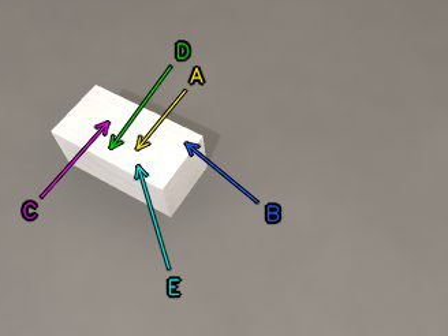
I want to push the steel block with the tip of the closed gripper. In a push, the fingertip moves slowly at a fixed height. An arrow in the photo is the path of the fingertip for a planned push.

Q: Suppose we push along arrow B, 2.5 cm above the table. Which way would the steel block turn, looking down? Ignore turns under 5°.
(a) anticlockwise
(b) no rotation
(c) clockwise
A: a
